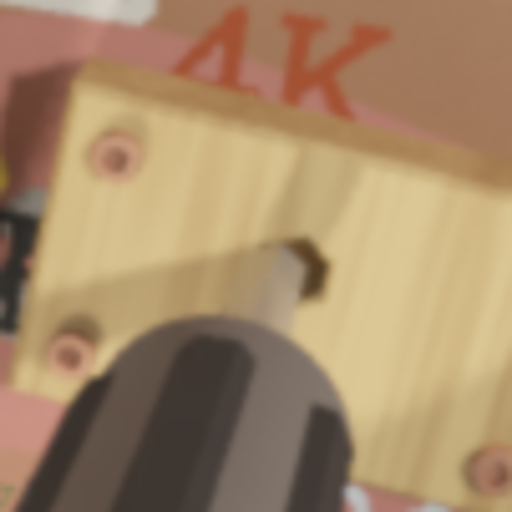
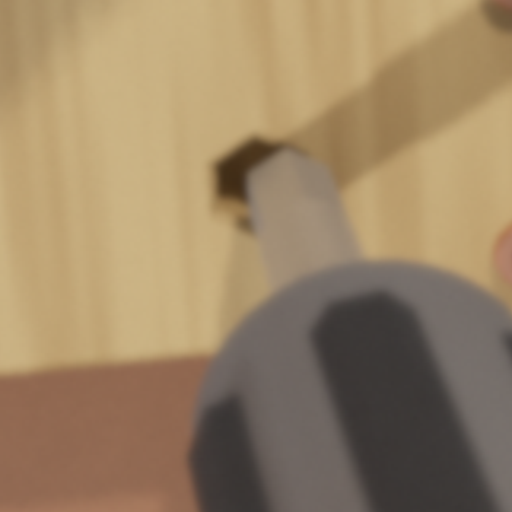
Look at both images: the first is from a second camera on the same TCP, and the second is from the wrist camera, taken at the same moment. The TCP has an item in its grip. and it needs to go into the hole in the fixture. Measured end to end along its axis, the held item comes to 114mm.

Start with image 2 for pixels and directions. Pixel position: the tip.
(288, 190)
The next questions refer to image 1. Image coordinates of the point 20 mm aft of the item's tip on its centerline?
(246, 353)
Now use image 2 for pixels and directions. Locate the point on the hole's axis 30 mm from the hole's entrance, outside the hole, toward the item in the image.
(320, 363)
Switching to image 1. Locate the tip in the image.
(273, 273)
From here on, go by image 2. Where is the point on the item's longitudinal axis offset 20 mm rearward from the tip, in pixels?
(329, 303)
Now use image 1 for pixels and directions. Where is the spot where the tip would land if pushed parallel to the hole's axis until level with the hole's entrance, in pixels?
(275, 268)
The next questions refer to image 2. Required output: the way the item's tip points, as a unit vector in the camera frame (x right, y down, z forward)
[-0.20, -0.38, 0.91]
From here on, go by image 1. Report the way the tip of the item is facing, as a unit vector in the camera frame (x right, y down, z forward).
[0.24, -0.36, 0.90]
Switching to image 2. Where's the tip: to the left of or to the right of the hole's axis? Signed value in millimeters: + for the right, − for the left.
2
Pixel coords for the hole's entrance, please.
(260, 185)
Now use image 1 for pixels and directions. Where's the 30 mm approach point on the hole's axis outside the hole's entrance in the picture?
(254, 397)
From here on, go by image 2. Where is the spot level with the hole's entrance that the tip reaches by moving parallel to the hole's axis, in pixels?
(285, 182)
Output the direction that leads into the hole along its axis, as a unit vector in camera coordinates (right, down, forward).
[-0.20, -0.38, 0.91]
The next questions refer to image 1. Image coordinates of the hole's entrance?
(294, 272)
